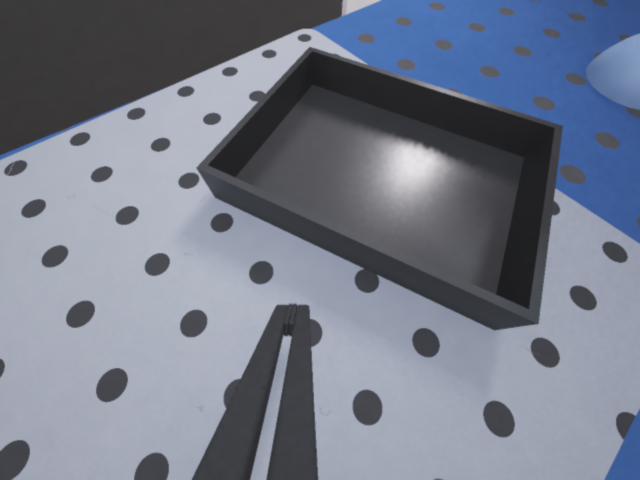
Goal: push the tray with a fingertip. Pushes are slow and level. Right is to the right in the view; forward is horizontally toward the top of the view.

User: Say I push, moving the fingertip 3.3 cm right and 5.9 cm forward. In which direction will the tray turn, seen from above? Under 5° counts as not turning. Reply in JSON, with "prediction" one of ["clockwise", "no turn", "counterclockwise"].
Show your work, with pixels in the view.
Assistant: The push goes from [292, 309] to [360, 196].
In the view, it goes mostly up.
The center of mass is at [382, 169]. Projected to the push's height, it's at [385, 161].
The push's line passes through the center of mass.
Pushing up, through the center of mass, slides it with almost no turn.
Answer: {"prediction": "no turn"}
